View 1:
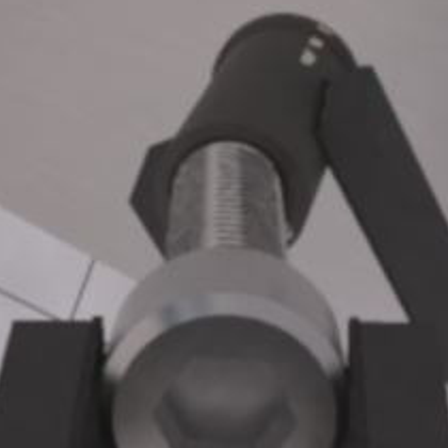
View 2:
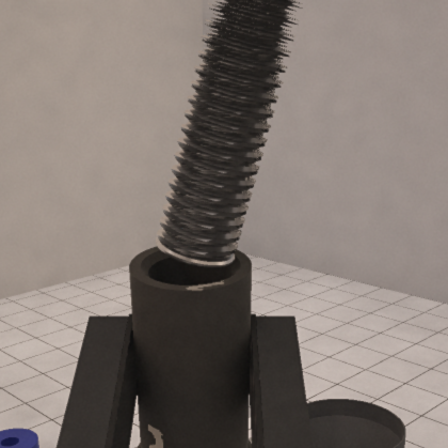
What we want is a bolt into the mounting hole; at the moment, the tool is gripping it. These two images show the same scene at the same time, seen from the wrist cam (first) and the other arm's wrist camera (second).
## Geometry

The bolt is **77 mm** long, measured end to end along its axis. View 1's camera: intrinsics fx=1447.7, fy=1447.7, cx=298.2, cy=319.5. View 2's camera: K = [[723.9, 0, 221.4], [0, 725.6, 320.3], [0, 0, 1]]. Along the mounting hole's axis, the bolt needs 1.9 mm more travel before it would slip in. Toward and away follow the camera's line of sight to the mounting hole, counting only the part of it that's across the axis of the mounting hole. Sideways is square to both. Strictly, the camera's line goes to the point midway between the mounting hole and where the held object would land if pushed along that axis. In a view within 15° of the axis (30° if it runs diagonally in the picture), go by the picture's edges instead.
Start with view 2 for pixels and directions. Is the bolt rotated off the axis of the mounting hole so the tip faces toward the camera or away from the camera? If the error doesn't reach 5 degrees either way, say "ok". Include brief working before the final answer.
If it were straight, the bolt would be seen about 68° from end-on
It's seen about 70° from end-on
Its back end leans 70 - 68 = 2° away from the camera, so its tip points toward the camera
So: ok

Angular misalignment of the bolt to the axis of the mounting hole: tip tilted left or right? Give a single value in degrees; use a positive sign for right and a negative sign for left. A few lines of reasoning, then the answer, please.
Tip at [194, 252]
30 mm back along its center line: [233, 95]
If it were straight, that would be at [191, 90]
The difference has a component of 42.5 px right
At about 5.75 px/mm, that's 42.5 / 5.75 = 7.4 mm
Its back end leans asin(7.4 / 30) = 14° that way, so its tip points left
So: -14

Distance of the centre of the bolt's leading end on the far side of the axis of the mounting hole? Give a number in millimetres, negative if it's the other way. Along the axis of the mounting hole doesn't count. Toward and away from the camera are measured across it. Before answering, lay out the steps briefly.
View 2: tip at [194, 252], mounting hole at [190, 264]
View 1: tip at [227, 192], mounting hole at [230, 197]
Let g be the gap along the axis, d the offset away from view 2's camera, and s the offset to the right in view 2
s ≈ 0.8 mm
In view 2 it looks 2.3 mm out along the axis: 0.92 g + 0.39 d = 2.3
In view 1 it looks -0.7 mm across the axis (right is positive): -0.8 d + 0.6 s = -0.7
Solving: g = 1.9 mm, d = 1.5 mm
So: 1.5

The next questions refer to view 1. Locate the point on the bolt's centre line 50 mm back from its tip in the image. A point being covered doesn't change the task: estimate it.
[226, 317]

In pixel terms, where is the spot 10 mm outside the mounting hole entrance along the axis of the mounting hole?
[215, 226]

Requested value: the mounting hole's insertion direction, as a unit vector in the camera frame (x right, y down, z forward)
[0.17, -0.48, 0.86]

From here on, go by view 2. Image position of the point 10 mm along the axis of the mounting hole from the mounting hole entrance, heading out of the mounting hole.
[189, 214]

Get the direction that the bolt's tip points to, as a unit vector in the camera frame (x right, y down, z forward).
[-0.25, 0.87, 0.42]

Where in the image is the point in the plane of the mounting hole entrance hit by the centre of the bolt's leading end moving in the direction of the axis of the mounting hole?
[194, 261]

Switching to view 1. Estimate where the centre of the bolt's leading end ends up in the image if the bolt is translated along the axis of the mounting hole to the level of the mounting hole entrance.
[230, 187]
